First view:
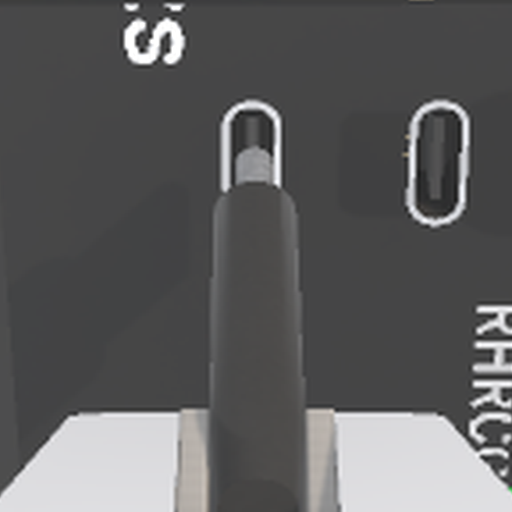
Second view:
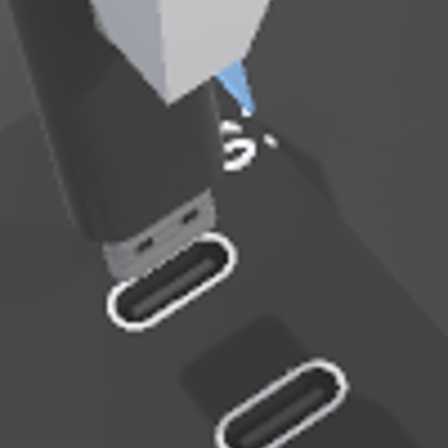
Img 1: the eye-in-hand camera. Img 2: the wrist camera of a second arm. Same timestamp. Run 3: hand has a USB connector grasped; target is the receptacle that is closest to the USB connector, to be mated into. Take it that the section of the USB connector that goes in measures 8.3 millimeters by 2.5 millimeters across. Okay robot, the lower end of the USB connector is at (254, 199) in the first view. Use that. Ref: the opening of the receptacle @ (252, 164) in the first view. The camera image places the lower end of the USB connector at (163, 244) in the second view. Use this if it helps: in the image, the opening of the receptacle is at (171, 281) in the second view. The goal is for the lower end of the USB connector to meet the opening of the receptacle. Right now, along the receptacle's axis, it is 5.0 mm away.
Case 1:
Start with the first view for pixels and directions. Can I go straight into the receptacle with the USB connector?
Yes. It's lined up and straight, so push it straight in.
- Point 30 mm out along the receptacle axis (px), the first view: (252, 408)
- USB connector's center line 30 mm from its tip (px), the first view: (257, 458)
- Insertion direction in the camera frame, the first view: [0.00, -0.55, 0.84]
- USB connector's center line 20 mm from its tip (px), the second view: (121, 75)
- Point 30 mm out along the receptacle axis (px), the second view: (107, 25)
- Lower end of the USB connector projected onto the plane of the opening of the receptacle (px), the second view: (172, 282)
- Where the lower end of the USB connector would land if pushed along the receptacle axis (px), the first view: (254, 164)
